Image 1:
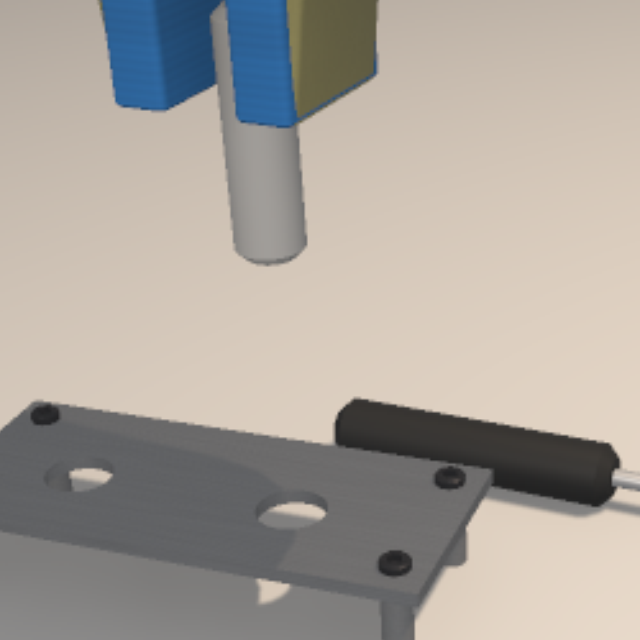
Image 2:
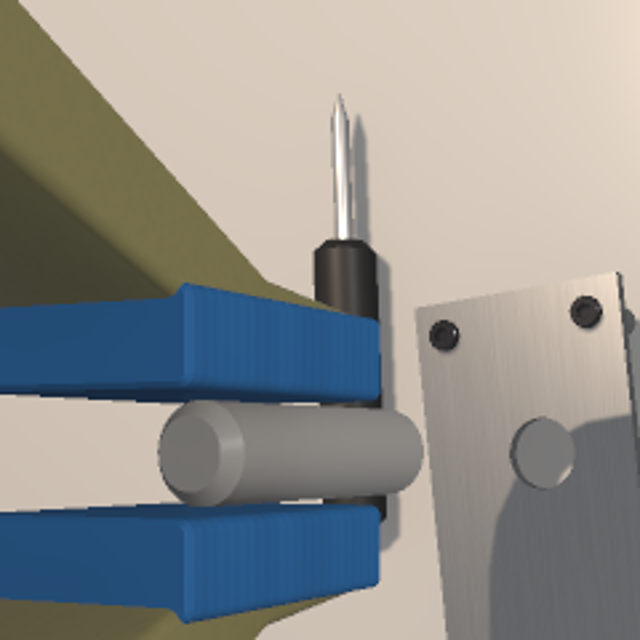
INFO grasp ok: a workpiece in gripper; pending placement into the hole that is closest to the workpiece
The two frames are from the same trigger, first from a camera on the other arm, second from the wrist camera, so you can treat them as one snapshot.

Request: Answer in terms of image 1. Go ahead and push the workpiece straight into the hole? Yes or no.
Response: Yes. It's lined up and straight, so slide it straight in.
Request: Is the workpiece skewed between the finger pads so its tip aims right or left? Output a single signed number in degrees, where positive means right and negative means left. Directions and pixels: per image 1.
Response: 0
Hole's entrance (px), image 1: [291, 509]
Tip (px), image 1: [271, 255]
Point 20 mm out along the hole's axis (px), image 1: [281, 396]
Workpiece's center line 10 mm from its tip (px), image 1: [265, 188]
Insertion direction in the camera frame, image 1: [0.03, 0.86, 0.52]
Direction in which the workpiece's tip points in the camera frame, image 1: [0.04, 0.86, 0.51]
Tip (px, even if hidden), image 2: [393, 451]
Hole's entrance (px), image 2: [541, 453]
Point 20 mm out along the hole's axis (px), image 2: [482, 453]
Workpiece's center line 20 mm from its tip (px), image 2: [292, 452]
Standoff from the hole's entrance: 42.7 mm
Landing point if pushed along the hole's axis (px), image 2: [540, 452]
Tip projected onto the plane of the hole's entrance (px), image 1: [293, 508]
